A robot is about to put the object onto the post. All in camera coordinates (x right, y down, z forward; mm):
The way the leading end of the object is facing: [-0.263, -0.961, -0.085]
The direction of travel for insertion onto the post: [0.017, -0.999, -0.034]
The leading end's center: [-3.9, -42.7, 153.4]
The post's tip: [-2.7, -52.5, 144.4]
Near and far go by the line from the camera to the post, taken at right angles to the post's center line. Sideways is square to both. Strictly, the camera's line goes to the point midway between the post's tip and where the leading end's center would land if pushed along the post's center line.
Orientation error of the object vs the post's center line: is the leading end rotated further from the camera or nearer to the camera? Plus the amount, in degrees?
3° nearer

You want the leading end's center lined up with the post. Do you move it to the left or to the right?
Right

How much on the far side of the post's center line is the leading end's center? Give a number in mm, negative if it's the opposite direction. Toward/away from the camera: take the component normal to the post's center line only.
8.7

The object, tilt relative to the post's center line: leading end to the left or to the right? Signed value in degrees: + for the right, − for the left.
-16
